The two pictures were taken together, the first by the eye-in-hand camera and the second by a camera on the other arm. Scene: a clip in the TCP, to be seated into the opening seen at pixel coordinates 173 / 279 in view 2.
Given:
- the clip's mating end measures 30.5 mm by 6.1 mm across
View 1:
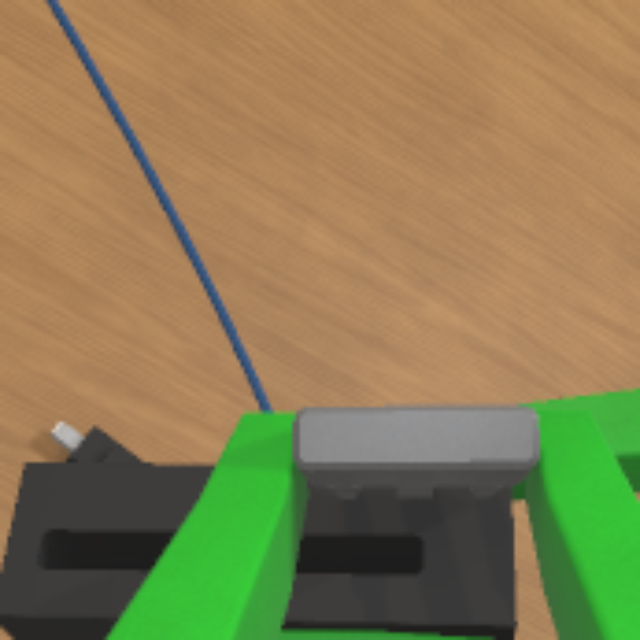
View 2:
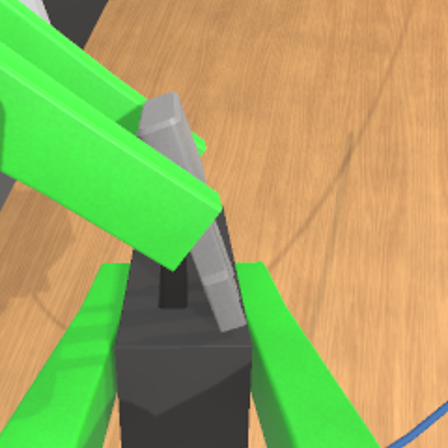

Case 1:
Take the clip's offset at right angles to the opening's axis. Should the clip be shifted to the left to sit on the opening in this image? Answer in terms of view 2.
Yes

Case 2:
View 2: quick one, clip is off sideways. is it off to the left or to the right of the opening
to the right

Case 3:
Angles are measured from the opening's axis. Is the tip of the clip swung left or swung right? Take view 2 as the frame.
It's swung right.

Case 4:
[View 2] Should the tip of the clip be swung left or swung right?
It should be swung left.

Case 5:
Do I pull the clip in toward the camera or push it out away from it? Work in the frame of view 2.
Push it out away from the camera, 14.0 mm.

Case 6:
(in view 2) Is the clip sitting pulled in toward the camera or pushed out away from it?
Pulled in toward the camera, 14.0 mm.
